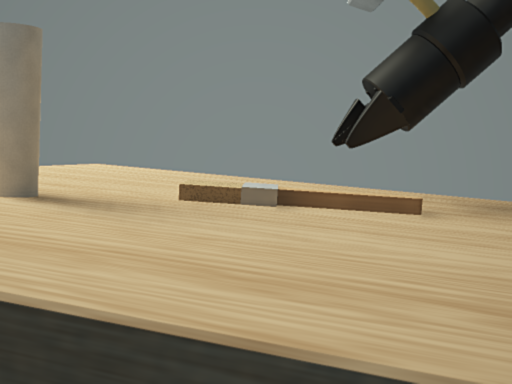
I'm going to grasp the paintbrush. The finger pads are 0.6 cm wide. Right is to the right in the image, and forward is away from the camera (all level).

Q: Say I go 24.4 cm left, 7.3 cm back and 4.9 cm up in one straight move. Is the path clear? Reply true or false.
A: false
